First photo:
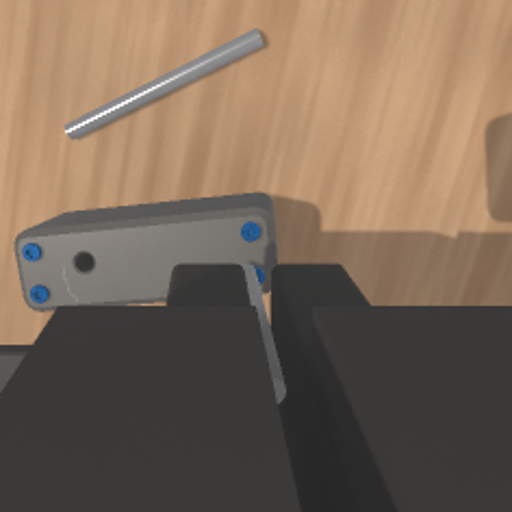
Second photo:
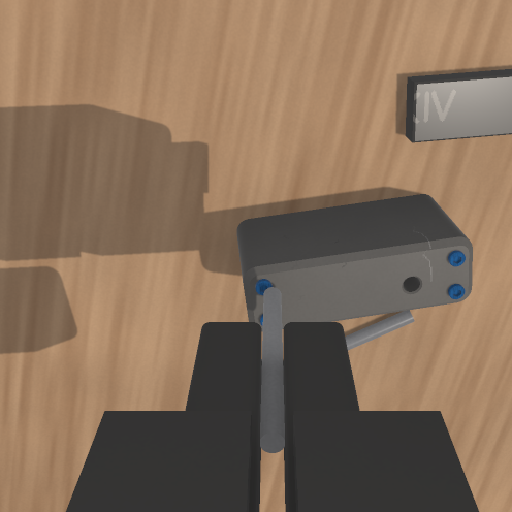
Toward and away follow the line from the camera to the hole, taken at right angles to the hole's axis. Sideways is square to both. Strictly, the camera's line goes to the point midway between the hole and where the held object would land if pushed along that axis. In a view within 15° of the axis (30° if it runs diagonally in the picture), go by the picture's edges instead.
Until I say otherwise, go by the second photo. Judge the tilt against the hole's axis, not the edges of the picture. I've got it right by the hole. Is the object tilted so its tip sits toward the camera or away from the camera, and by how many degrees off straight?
Tip away from the camera, 5.3°
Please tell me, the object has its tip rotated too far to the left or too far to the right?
Too far to the right.
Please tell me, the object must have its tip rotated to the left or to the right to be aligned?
To the left.
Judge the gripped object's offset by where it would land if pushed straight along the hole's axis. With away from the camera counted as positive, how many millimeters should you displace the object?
15.3 mm
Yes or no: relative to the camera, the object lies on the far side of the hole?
No
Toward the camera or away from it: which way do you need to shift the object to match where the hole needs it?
Away
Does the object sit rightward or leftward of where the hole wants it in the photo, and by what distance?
Leftward, 36.7 mm
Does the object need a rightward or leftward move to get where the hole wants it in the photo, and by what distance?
Rightward, 36.7 mm
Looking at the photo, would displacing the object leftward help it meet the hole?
No
